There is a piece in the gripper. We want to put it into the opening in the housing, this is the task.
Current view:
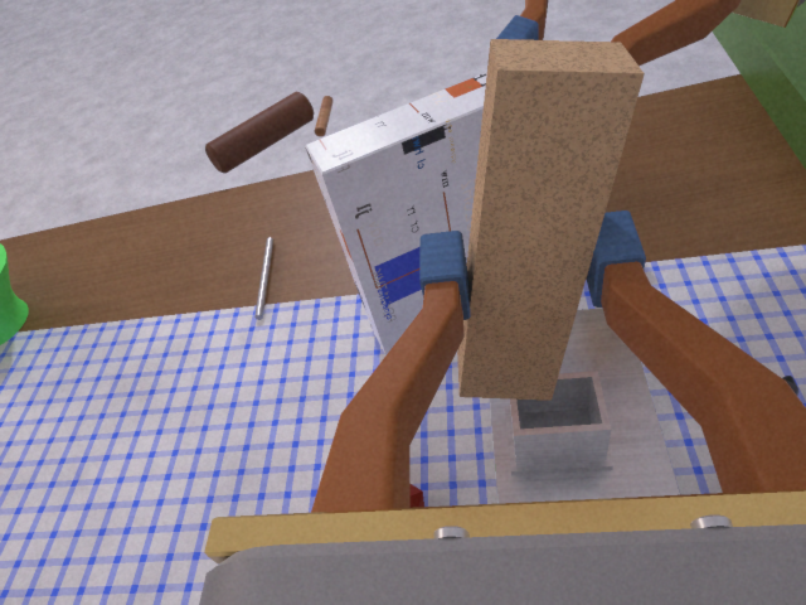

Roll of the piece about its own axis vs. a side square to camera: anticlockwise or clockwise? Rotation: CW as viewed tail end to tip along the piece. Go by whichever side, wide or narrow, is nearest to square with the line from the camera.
Anticlockwise
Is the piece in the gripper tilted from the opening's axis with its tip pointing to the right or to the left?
Left
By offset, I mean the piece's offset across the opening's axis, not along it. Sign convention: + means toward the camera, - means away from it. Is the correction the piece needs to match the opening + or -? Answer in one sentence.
The correction is -.
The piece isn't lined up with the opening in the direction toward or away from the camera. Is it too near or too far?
Too near
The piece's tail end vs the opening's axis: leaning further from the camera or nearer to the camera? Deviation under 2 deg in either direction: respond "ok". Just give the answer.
Further
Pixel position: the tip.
(502,375)
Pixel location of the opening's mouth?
(556,402)
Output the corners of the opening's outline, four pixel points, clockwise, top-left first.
(514,382), (592,376), (602,423), (520,429)
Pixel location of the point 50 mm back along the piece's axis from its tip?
(531,220)
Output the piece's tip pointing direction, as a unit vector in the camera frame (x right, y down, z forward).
[-0.01, 0.75, 0.66]
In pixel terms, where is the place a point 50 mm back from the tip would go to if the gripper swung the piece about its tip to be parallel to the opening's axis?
(489,242)
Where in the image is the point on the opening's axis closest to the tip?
(558,332)
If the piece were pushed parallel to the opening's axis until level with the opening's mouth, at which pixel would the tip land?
(509,441)
